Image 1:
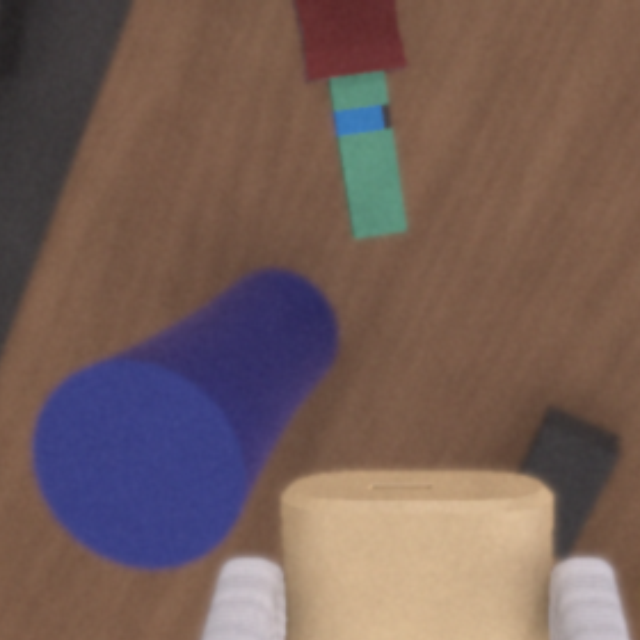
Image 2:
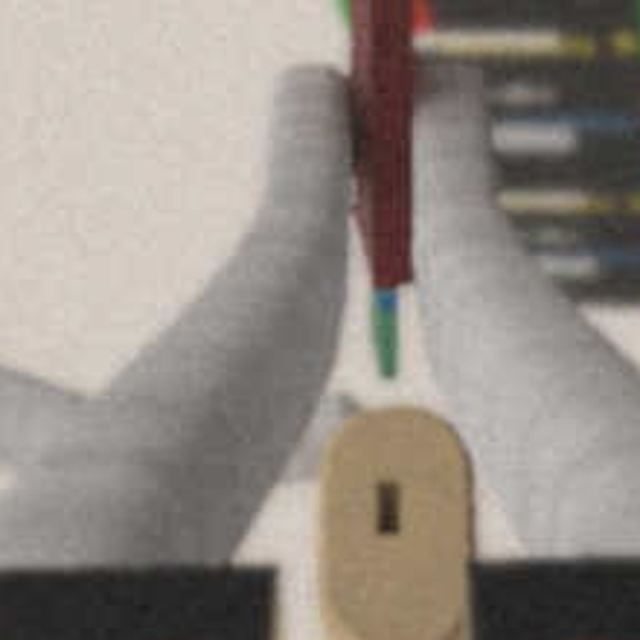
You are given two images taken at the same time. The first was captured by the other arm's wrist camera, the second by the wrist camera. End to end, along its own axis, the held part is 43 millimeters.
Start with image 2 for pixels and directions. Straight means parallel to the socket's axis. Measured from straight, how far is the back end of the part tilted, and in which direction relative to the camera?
8°, away from the camera
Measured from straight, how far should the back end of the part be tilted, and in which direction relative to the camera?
8°, toward the camera
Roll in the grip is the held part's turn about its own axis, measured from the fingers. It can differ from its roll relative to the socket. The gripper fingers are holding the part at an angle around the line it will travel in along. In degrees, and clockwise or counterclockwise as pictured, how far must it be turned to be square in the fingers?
12 degrees, clockwise
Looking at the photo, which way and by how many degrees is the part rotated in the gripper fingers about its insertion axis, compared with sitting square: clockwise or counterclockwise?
counterclockwise, 12°
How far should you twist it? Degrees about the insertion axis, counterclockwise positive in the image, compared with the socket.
-11
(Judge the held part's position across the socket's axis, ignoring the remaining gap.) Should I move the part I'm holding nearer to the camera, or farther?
I should move it nearer.
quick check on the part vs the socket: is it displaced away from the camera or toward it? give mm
away from the camera, 1.5 mm
